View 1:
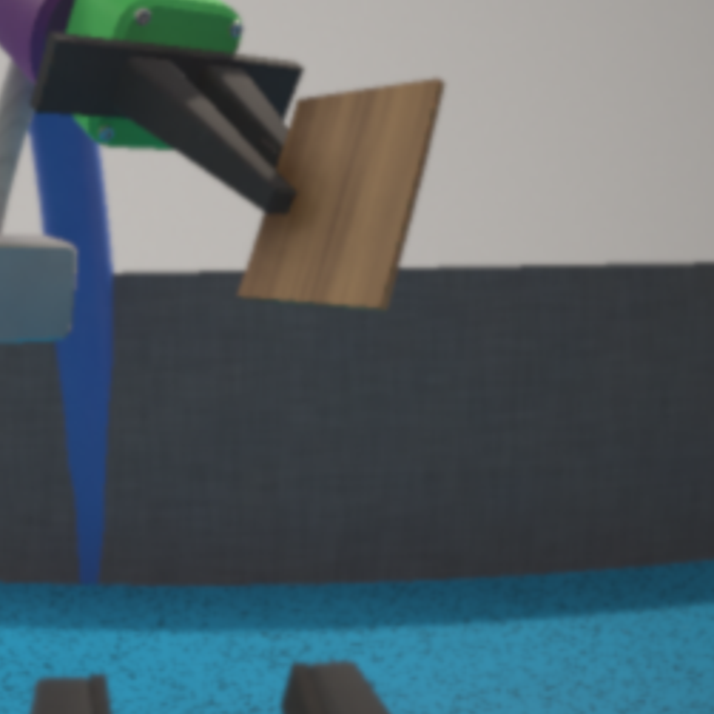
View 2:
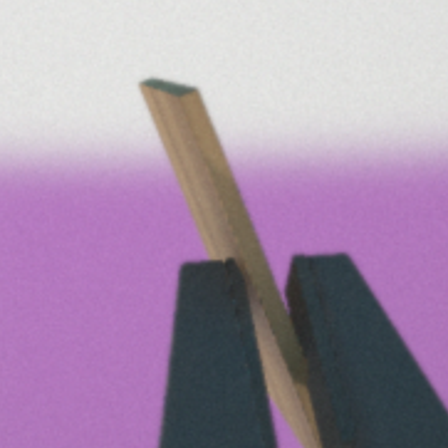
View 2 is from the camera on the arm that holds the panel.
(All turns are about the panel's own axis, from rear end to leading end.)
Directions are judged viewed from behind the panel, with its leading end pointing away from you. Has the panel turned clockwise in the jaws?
no
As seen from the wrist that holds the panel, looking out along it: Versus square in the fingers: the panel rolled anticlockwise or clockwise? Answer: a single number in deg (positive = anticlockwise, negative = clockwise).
22
